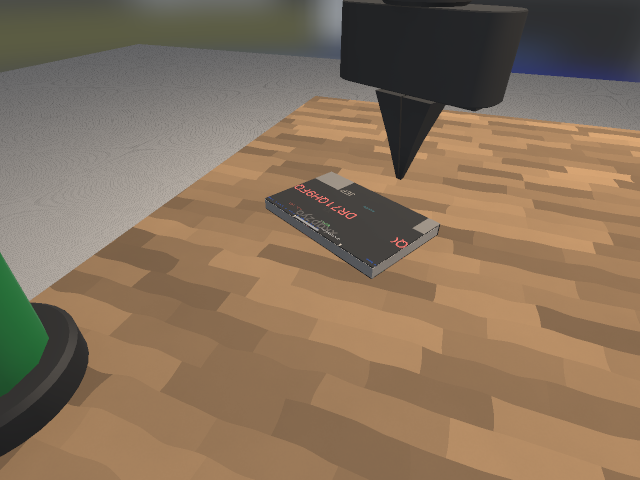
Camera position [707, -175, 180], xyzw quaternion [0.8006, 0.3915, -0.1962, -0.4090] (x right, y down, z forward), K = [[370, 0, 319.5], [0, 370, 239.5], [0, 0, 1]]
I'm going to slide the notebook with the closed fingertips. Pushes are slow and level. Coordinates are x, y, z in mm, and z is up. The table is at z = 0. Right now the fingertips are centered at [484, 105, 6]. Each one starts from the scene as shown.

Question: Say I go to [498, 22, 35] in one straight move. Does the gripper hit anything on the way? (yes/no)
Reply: no

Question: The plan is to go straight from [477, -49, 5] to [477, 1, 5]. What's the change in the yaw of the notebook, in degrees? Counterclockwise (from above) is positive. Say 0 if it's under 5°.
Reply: -16

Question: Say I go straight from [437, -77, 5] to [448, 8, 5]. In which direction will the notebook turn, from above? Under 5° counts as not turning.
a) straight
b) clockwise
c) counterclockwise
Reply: b

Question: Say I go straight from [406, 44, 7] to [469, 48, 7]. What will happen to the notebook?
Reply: It slides, and turns clockwise by about 10° (seen from above).

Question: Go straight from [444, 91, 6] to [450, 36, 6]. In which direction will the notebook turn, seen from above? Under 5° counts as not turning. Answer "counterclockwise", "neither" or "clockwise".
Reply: counterclockwise

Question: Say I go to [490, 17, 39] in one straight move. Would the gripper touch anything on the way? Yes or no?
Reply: No

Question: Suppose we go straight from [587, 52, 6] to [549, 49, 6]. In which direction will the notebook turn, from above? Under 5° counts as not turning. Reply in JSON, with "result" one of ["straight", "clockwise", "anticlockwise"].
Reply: {"result": "anticlockwise"}

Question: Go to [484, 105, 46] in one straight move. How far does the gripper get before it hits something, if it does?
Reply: All the way

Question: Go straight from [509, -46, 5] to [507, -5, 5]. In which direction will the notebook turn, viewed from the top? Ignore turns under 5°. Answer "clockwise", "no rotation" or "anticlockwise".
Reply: no rotation

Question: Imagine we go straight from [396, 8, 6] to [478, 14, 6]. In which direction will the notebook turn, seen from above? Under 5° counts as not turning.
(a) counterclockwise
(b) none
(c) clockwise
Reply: b
